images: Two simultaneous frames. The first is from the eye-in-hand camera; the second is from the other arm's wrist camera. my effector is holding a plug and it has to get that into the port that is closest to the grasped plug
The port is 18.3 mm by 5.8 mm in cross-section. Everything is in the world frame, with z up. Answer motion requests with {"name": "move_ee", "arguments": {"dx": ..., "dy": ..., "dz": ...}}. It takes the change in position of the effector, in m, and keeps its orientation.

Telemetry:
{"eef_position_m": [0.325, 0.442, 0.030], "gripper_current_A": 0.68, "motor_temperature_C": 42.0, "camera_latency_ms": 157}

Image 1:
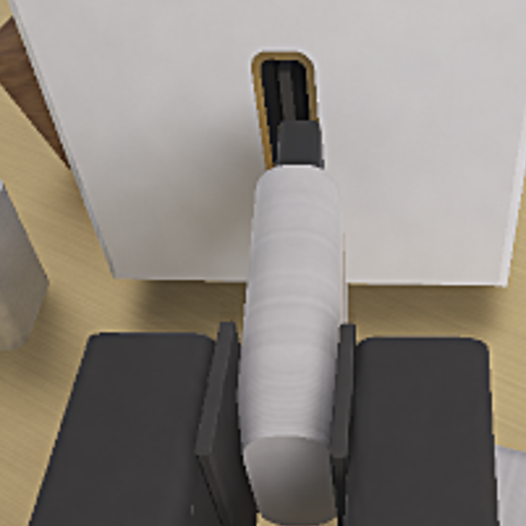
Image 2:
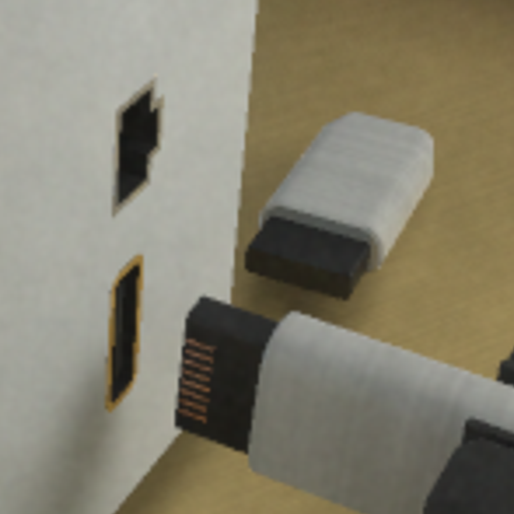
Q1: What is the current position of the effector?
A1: [0.325, 0.442, 0.030]
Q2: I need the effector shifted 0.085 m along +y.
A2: {"name": "move_ee", "arguments": {"dx": 0.000, "dy": 0.085, "dz": 0.000}}
